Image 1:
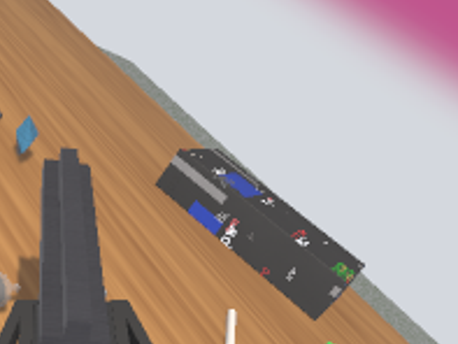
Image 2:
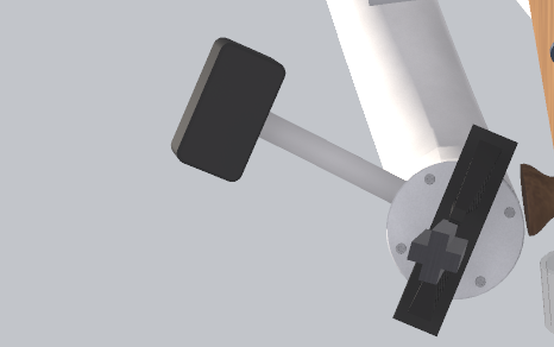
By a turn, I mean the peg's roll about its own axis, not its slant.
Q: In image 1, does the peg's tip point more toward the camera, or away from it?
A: away
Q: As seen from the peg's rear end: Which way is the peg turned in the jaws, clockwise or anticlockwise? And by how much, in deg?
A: 8° clockwise
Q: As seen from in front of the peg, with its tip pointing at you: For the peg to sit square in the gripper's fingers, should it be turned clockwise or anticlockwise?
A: clockwise
